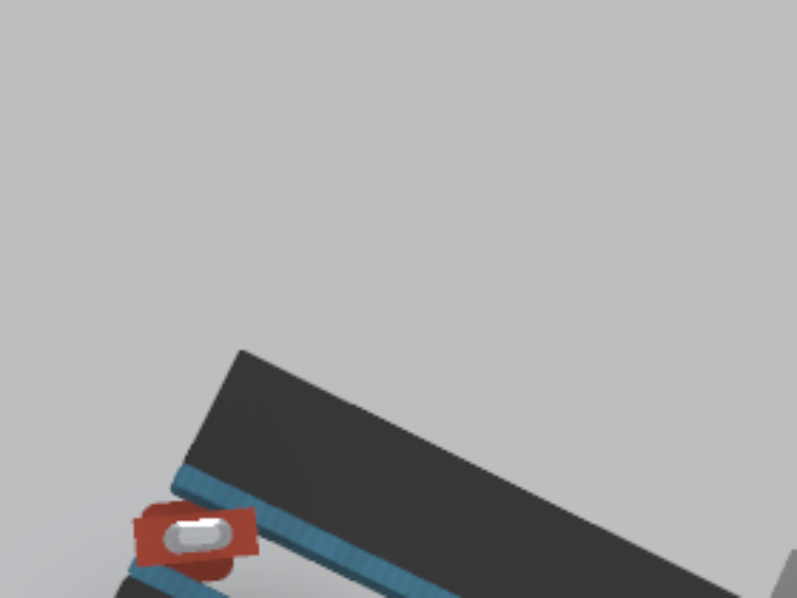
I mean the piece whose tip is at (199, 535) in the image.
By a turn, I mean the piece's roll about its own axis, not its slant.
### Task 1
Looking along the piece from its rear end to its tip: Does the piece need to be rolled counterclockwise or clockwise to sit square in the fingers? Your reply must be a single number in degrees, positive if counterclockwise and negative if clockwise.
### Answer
32

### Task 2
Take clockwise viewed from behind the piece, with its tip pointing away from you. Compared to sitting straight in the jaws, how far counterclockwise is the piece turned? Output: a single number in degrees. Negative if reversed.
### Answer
-32

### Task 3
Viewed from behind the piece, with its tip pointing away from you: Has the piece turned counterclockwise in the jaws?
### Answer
no

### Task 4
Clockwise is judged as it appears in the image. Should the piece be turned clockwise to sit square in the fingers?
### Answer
yes

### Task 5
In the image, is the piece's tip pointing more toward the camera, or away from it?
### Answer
toward
